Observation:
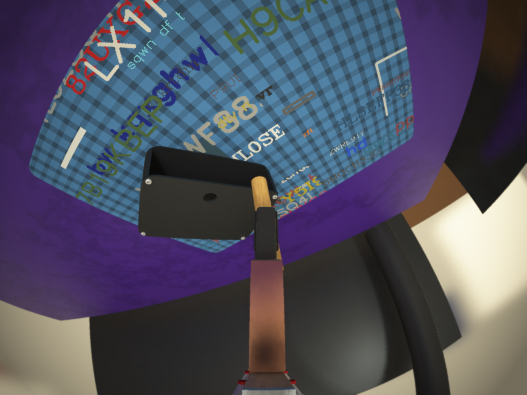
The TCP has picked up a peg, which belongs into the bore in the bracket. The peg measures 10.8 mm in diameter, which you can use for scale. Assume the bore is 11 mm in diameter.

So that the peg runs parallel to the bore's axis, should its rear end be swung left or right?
right

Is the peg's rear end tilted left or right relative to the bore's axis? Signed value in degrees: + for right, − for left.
-7

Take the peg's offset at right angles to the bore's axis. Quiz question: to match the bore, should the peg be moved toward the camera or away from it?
Away from it

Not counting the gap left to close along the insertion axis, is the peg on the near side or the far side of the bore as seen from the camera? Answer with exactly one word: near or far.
near

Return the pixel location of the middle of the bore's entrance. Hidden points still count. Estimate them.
(210, 197)

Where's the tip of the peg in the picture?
(258, 180)

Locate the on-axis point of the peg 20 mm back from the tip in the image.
(262, 203)

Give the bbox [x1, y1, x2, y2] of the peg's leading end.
[252, 176, 265, 185]

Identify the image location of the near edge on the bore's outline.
(208, 193)

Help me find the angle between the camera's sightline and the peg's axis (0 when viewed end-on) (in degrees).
49°

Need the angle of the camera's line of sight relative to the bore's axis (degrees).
51°

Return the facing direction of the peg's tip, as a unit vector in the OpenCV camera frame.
[-0.14, -0.79, 0.60]

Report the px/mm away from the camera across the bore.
0.8

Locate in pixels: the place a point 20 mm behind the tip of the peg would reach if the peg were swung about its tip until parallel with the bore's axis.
(266, 203)

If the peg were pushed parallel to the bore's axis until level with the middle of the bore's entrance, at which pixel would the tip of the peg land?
(254, 169)

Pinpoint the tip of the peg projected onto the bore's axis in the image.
(211, 208)
